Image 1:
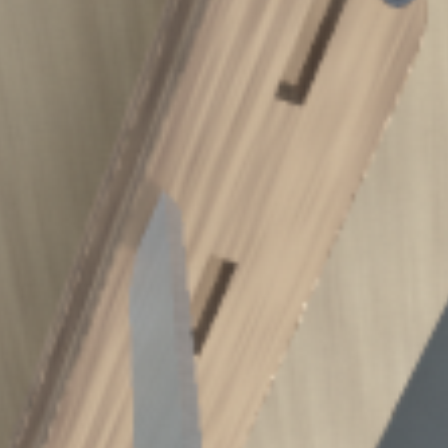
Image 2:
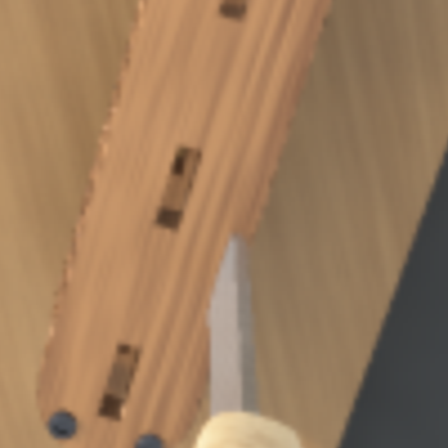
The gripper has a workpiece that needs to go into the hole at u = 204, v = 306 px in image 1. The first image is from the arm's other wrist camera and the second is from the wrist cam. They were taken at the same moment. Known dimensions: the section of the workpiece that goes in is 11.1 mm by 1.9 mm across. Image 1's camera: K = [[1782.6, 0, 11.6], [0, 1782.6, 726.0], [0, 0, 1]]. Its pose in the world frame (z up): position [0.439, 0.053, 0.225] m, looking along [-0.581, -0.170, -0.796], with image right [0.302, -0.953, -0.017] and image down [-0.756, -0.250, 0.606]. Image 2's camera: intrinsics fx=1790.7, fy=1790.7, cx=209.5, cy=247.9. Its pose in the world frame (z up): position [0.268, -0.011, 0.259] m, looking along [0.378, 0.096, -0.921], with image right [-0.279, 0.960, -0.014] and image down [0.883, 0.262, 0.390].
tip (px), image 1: (153, 223)
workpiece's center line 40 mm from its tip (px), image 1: (163, 391)
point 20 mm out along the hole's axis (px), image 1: (216, 380)
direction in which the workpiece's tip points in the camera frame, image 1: [0.04, -0.64, 0.77]
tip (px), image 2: (227, 257)
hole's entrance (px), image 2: (178, 188)
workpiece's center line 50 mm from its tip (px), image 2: (232, 404)
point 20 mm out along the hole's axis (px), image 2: (173, 242)
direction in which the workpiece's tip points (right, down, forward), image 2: [0.00, -0.34, 0.94]
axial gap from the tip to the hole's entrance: 0.4 mm
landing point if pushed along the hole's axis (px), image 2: (227, 256)
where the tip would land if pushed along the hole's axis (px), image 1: (153, 221)
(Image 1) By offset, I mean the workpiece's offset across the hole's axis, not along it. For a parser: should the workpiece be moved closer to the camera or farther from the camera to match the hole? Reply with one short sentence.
It should be moved farther from the camera.
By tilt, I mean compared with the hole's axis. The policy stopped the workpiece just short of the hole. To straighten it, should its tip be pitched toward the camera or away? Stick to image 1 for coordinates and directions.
Its tip should be pitched away from the camera.
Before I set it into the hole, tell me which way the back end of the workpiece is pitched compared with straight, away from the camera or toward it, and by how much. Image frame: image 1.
Away from the camera by 3°
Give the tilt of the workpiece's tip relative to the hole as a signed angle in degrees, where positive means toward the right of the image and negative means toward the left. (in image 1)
+2°
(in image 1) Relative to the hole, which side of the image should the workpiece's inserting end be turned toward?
Left
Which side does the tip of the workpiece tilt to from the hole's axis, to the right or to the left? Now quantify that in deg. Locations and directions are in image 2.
left, 1 degree
